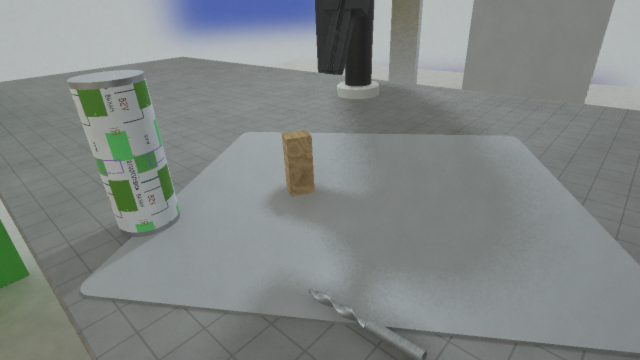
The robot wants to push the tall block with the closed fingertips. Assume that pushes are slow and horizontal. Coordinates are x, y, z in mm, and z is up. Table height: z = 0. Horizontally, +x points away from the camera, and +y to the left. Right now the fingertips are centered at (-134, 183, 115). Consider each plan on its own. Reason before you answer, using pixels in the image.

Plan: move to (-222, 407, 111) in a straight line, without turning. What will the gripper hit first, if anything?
Path of the gripper's tip: (331, 73) to (52, 109)
Height above the table: 115 mm to 111 mm
After 164 mm, a finger hits the can at (144, 92).
Answer: The can

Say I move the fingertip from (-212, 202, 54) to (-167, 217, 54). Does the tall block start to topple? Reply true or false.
Center of mass: (298, 163)
Path: (314, 161) to (299, 143)
The push is 54 mm up, and the edge of the base is 10 mm past the center of mass.
Tipping takes table friction over about 0.2, and most tables have more.
Answer: true

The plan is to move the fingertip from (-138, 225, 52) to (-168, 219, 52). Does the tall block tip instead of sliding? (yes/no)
Center of mass: (298, 163)
Path: (293, 135) to (297, 145)
The push is 52 mm up, and the edge of the base is 10 mm past the center of mass.
Tipping takes table friction over about 0.2, and most tables have more.
Answer: yes

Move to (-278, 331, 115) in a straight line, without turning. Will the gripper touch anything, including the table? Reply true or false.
Path of the gripper's tip: (331, 73) to (106, 122)
Height above the table: 115 mm to 115 mm
Nothing is in the way.
Answer: false

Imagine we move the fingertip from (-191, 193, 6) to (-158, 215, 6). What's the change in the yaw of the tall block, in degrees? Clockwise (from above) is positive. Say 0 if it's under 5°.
Center of mass: (298, 163)
Path: (325, 196) to (305, 182)
Looking along the push, its line passes 8 mm right of the center of mass.
Pushing on the right turns it counterclockwise.
Answer: -71

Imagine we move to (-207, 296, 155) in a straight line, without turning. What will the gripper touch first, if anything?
Path of the gripper's tip: (331, 73) to (185, 42)
Height above the table: 115 mm to 155 mm
Nothing is in the way.
Answer: Nothing

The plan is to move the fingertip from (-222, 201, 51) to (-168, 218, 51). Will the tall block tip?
Center of mass: (298, 163)
Path: (315, 168) to (298, 147)
The push is 51 mm up, and the edge of the base is 10 mm past the center of mass.
Tipping takes table friction over about 0.2, and most tables have more.
Answer: Yes

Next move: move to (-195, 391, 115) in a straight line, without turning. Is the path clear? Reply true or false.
Path of the gripper's tip: (331, 73) to (90, 96)
Height above the table: 115 mm to 115 mm
After 176 mm, a finger hits the can at (140, 88).
Answer: false
